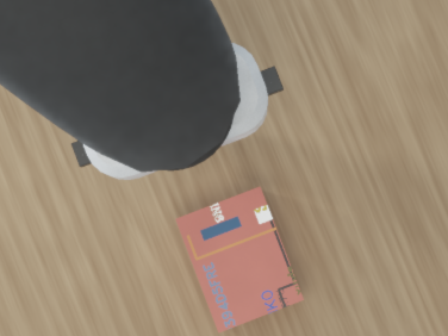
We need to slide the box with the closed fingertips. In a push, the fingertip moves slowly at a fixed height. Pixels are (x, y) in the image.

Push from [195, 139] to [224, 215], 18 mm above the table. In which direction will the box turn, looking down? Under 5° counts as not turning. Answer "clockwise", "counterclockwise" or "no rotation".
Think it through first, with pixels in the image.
In the image, it goes mostly down.
The center of mass is at [240, 258].
The push's line passes through the center of mass.
Pushing down, through the center of mass, slides it with almost no turn.
Answer: no rotation
